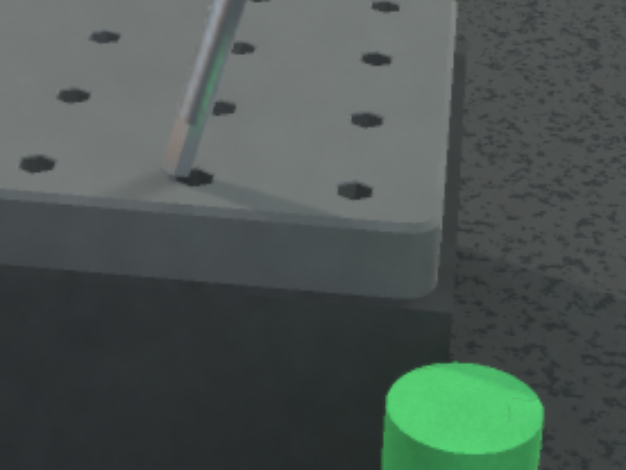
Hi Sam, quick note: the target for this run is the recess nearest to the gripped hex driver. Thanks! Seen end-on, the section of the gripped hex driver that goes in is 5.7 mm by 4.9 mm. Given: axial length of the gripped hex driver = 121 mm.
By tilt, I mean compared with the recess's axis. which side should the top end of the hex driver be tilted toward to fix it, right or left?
left

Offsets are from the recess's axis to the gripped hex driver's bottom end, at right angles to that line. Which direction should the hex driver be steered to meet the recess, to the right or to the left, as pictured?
It should be steered to the right.

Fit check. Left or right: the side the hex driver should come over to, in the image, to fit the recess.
Right

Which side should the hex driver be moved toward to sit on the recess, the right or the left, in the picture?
right
